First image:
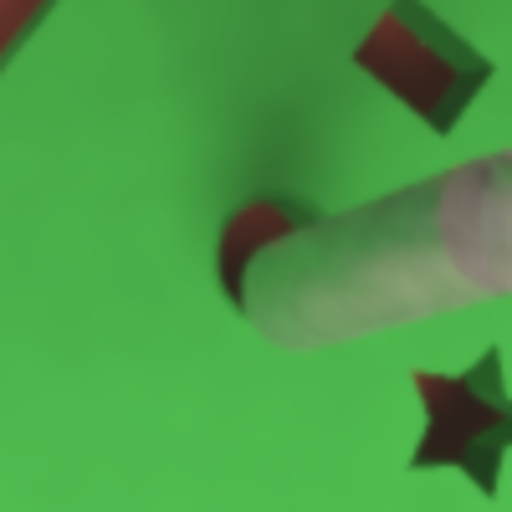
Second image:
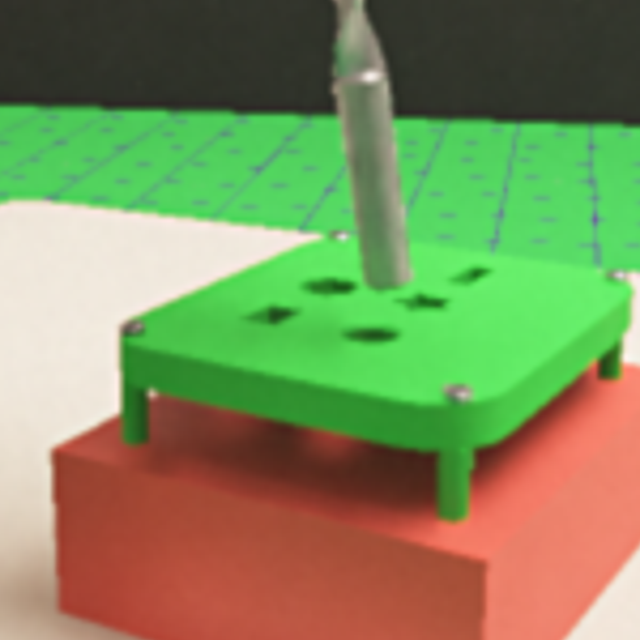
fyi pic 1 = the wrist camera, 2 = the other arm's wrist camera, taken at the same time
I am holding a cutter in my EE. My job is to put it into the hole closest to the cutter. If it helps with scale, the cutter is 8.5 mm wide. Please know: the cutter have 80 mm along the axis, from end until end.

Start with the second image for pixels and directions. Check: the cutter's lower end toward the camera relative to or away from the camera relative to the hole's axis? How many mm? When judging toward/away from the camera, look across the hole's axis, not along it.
1.5 mm toward
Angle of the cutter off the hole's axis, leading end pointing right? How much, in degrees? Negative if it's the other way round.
9
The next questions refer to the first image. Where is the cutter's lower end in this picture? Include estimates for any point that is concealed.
(291, 295)
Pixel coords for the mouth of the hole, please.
(277, 259)
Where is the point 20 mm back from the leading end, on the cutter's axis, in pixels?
(401, 257)
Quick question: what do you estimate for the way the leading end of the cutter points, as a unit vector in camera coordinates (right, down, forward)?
[-0.31, 0.24, 0.92]
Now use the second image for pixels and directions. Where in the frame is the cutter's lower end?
(389, 285)
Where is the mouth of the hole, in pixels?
(371, 332)
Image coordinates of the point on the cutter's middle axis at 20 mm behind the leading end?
(373, 169)
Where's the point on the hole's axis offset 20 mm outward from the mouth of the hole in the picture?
(373, 219)
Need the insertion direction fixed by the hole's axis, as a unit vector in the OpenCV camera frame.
[0.00, 0.95, 0.31]
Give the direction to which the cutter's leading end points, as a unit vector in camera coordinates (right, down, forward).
[0.15, 0.95, 0.29]
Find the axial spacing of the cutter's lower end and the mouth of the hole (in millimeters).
9.0
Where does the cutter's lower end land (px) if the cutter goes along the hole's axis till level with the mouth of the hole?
(388, 336)
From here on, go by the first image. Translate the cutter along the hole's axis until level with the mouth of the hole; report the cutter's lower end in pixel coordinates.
(253, 292)
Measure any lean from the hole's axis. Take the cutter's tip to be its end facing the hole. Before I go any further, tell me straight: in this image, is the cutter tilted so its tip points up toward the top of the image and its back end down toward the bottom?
No
